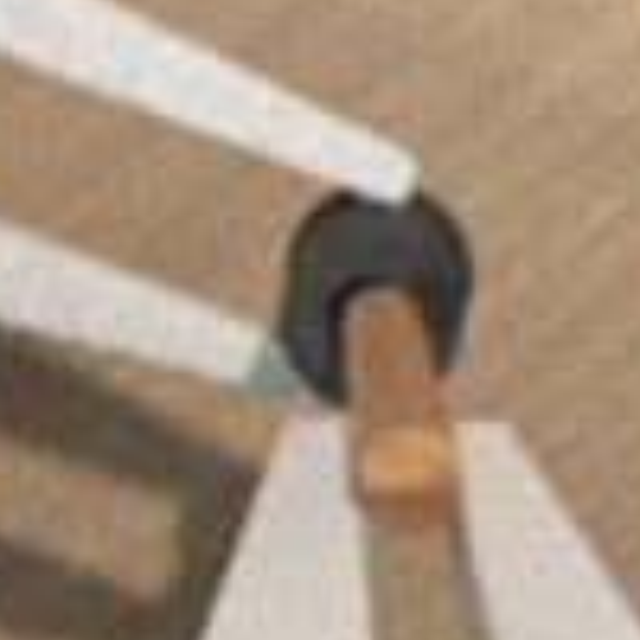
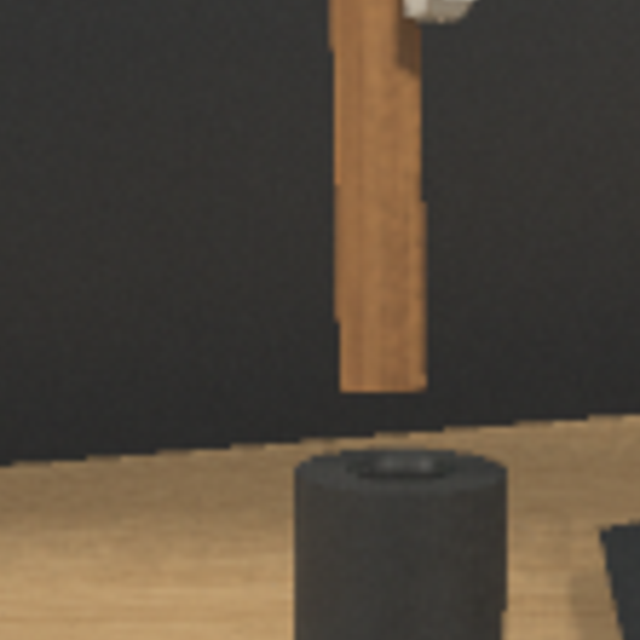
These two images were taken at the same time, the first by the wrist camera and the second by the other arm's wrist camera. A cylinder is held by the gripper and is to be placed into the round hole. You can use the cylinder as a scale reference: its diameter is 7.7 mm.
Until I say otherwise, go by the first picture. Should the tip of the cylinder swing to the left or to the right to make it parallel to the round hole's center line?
Right
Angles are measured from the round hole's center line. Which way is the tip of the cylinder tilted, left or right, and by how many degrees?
Left, 4 degrees
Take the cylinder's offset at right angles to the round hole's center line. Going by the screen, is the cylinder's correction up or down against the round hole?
The correction is down on the screen.
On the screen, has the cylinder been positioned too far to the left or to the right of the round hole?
It has been positioned too far to the right.
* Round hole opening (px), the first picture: (369, 322)
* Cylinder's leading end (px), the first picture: (381, 324)
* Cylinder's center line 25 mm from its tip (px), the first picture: (392, 382)
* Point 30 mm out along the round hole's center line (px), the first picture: (357, 389)
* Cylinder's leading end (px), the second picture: (382, 387)
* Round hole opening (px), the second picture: (401, 469)
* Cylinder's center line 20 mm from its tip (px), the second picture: (378, 166)
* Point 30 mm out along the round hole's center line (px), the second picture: (404, 137)
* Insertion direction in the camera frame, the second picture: [0.00, 0.99, 0.16]
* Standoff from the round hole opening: 7.4 mm
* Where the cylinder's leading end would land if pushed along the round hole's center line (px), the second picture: (382, 467)
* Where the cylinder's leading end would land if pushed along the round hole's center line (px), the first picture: (383, 310)
